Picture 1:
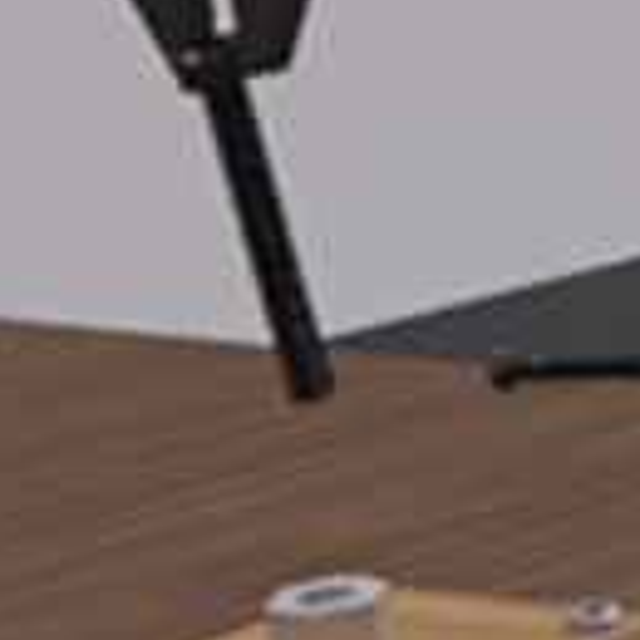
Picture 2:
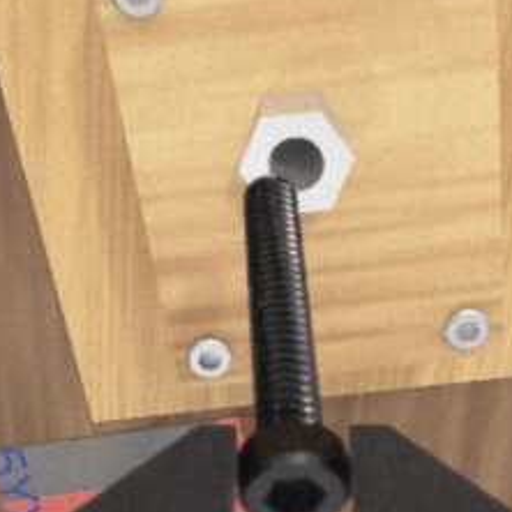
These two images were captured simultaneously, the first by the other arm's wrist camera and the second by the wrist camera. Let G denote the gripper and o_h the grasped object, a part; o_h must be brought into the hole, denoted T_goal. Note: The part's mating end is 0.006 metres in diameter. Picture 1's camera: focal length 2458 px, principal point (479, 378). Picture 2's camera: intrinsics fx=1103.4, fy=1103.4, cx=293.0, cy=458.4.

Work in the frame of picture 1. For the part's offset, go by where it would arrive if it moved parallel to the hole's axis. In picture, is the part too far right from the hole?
Yes
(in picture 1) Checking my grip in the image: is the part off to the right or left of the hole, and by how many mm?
Right, 1.8 mm
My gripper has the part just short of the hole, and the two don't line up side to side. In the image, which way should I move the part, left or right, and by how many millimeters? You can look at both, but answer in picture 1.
Left, 1.8 mm
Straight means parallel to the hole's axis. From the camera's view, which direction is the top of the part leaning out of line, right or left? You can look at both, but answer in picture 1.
Left
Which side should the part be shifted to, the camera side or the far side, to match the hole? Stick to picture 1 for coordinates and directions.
The camera side, 5.0 mm.
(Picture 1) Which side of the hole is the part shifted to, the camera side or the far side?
The far side, 5.0 mm.
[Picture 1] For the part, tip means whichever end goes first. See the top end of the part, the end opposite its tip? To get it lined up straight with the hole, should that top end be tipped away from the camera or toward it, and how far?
Away from the camera, 10 degrees.
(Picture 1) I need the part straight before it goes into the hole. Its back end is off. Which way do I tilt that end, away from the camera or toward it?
Away from the camera.
